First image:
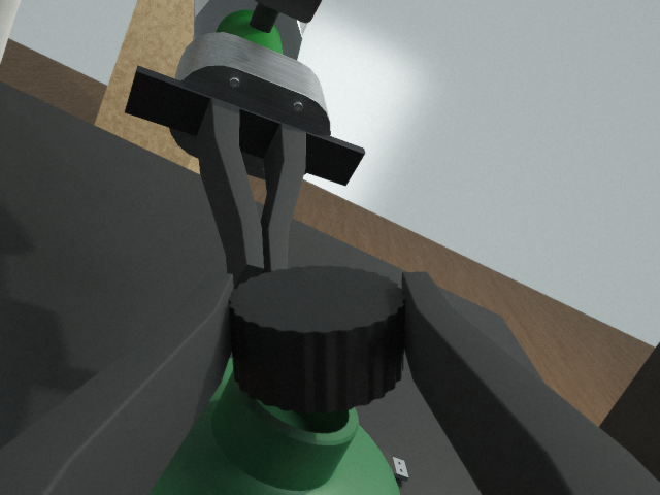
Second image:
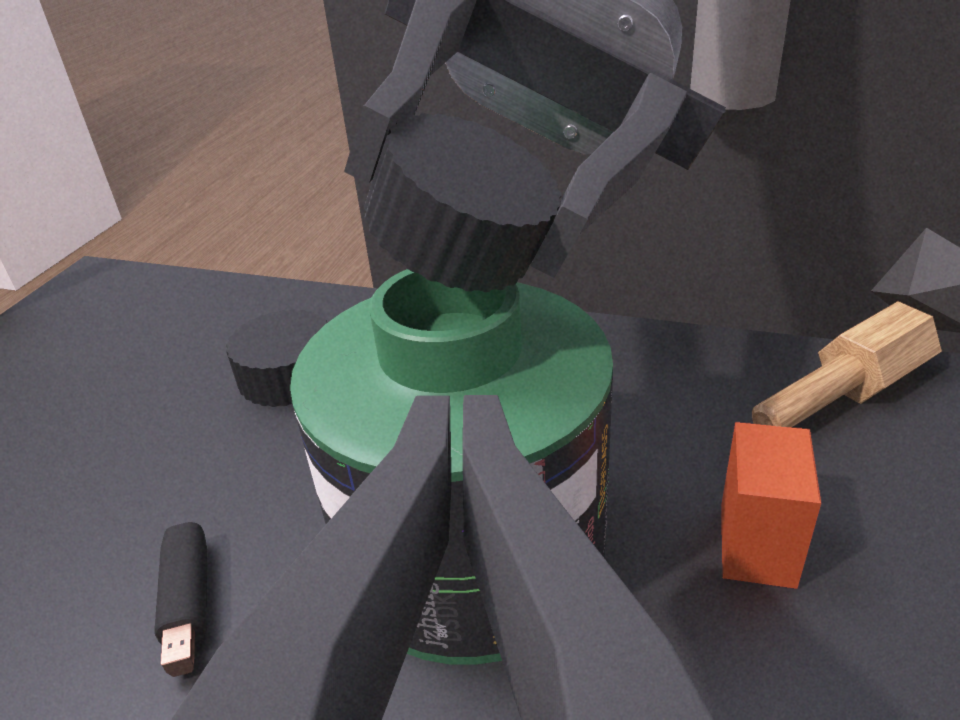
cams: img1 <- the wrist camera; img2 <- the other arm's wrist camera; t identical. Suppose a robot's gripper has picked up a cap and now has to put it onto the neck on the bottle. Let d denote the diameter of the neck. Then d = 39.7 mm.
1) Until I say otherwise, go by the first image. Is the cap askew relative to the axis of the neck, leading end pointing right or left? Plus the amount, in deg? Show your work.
Leading end at (318, 364)
20 mm back along its center line: (317, 295)
If it were straight, that would be at (351, 302)
The difference has a component of 33.3 px left
At about 3.87 px/mm, that's 33.3 / 3.87 = 8.6 mm
Its rear end leans asin(8.6 / 20) = 25° that way, so its leading end points right
Answer: Right, 25°

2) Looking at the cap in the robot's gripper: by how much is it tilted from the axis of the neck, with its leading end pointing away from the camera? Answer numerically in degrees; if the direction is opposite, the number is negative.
6

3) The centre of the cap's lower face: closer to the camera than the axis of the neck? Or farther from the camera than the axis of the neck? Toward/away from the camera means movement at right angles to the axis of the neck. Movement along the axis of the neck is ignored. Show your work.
The first image: leading end at (318, 364), neck at (298, 393)
The second image: leading end at (448, 232), neck at (444, 296)
Let g be the gap along the axis, d the offset away from the first image's camera, and s the offset to the right in the first image
s ≈ 1.3 mm
In the first image it looks 9.0 mm out along the axis: 0.87 g + 0.5 d = 9.0
In the second image it looks 16.2 mm out along the axis: 0.85 g - 0.43 d + 0.29 s = 16.2
Solving: g = 14.7 mm, d = -7.7 mm
Answer: Closer
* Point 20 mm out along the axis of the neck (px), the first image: (328, 336)
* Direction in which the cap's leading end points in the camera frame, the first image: [0.01, 0.95, 0.30]
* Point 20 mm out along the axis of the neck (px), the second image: (436, 227)
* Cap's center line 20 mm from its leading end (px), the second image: (476, 167)
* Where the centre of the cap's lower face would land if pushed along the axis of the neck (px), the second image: (453, 281)
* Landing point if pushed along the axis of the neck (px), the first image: (295, 408)

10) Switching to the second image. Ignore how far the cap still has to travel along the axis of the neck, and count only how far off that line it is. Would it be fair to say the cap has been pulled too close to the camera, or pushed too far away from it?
pushed
